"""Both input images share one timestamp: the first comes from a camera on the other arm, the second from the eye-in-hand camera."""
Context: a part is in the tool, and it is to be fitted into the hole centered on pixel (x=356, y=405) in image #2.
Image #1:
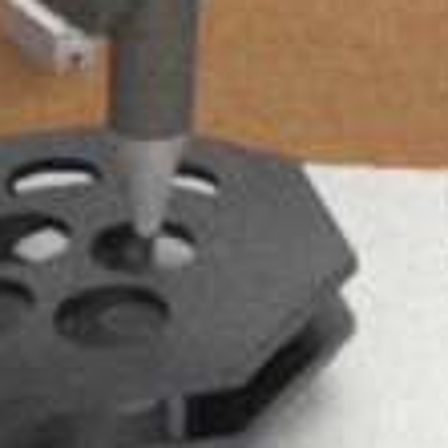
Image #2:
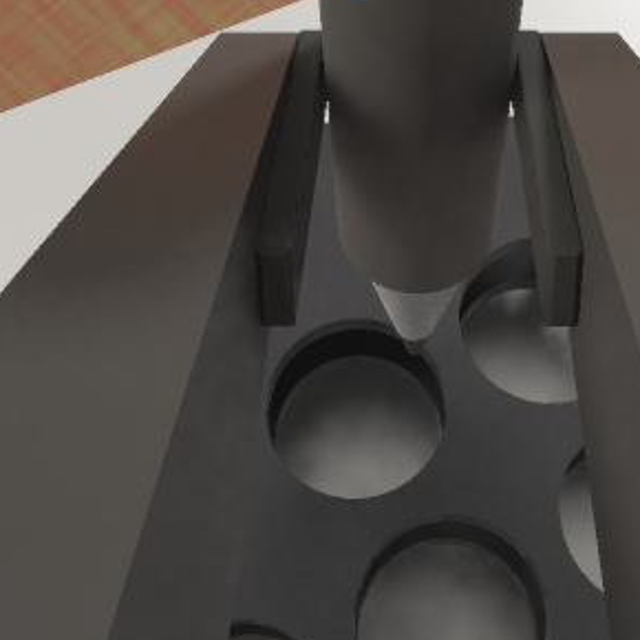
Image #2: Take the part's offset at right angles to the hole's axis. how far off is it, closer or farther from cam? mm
farther, 6.7 mm
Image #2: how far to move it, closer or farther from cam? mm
closer, 6.7 mm
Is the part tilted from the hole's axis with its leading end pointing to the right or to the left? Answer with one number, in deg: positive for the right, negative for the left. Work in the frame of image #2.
0
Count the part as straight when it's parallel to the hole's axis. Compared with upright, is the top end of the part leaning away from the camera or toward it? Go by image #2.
away
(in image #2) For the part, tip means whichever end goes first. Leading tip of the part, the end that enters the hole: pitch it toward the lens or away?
Away
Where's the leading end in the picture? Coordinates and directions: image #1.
(145, 262)
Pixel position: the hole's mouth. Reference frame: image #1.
(142, 245)
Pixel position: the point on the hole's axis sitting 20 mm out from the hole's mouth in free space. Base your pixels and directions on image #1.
(136, 161)
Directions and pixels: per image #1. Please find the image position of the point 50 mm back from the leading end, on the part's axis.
(152, 39)
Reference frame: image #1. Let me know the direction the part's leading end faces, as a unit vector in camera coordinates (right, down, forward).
[-0.03, 0.84, 0.54]
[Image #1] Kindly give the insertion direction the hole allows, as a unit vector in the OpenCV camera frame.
[0.06, 0.87, 0.49]
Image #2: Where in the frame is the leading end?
(414, 349)
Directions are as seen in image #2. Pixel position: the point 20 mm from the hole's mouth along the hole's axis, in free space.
(352, 355)
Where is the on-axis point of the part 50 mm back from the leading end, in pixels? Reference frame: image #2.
(418, 134)
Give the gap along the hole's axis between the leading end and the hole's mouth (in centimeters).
0.17 cm
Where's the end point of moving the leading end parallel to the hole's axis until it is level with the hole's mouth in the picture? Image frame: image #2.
(414, 353)
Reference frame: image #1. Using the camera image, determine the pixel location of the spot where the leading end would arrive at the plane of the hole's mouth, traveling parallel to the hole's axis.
(146, 269)
